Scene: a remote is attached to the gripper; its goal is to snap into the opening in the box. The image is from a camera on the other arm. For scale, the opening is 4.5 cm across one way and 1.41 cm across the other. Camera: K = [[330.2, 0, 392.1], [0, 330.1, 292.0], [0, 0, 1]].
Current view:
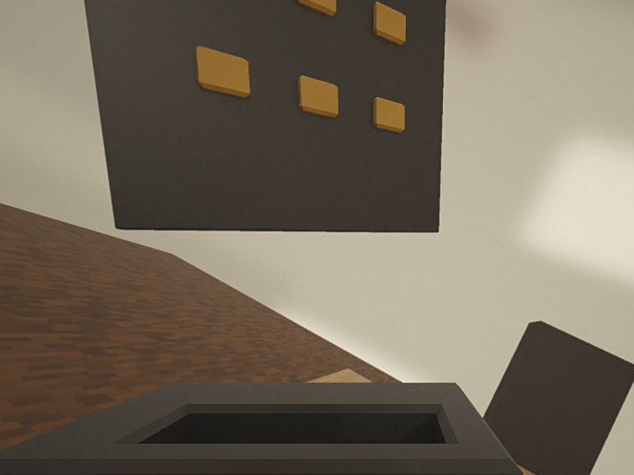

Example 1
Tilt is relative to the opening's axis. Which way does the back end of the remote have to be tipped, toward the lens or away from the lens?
Away from the lens
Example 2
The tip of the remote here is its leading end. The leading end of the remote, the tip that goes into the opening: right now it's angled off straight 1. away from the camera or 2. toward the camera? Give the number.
1
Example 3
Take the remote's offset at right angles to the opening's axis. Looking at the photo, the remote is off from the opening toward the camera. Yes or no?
Yes
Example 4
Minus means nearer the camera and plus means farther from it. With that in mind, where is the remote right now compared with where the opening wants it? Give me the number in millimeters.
-2.9 mm
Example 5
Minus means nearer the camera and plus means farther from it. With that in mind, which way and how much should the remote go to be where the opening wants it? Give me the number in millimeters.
+2.9 mm
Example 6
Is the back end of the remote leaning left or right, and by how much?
Left, 2°
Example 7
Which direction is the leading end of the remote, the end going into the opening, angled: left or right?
right
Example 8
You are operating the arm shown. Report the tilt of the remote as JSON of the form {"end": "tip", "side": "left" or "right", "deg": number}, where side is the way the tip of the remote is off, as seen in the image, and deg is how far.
{"end": "tip", "side": "right", "deg": 2}
